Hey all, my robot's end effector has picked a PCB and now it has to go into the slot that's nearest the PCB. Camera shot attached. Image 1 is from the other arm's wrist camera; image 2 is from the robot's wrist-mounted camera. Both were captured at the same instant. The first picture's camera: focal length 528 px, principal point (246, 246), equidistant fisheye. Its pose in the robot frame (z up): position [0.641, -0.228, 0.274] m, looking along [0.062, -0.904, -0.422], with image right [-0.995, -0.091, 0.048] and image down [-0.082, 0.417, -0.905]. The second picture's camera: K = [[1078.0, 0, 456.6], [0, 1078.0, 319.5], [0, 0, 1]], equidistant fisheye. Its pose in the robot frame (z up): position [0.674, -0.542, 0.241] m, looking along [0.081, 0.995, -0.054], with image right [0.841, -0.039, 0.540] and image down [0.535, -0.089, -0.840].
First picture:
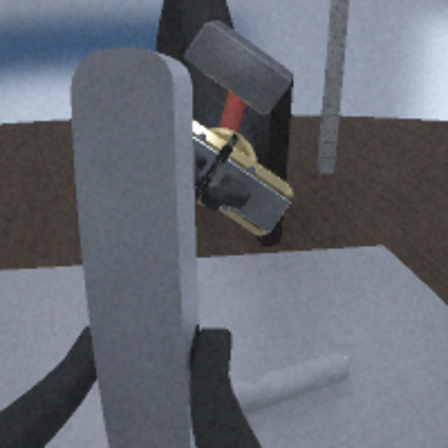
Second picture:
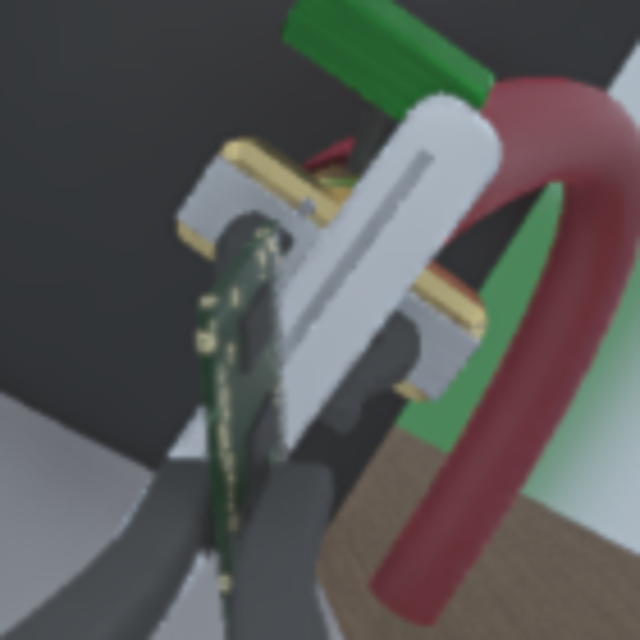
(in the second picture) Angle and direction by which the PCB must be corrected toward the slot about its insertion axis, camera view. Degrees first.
35° clockwise
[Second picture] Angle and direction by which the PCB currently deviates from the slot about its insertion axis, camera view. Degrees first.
35° counterclockwise
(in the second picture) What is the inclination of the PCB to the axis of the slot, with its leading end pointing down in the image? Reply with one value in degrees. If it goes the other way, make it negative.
-7
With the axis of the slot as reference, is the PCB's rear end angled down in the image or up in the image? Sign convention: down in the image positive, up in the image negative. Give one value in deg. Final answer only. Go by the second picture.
7
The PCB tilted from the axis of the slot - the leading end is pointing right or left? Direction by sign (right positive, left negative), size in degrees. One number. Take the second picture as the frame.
4
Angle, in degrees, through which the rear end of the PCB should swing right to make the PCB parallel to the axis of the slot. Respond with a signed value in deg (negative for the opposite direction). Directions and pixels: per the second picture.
4
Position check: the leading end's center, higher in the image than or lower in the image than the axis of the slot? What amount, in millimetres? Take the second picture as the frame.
6.6 mm lower
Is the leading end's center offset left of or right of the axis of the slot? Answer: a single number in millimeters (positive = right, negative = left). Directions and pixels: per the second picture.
-3.7
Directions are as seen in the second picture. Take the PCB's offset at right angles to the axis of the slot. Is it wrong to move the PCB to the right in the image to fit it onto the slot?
No
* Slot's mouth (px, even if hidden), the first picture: (167, 215)
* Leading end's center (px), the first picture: (194, 194)
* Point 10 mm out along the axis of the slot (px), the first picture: (173, 206)
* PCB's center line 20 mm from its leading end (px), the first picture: (199, 191)
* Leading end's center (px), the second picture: (279, 405)
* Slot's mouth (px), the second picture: (344, 267)
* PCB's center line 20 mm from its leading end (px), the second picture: (246, 479)
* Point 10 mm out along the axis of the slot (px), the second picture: (340, 278)
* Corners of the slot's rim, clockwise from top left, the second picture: (421, 147), (435, 157), (273, 381), (259, 372)
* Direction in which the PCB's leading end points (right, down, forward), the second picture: [0.05, -0.36, 0.93]
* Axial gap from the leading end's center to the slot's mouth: 62.0 mm
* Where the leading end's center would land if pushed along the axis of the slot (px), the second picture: (326, 302)
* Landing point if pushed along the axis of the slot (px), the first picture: (164, 246)
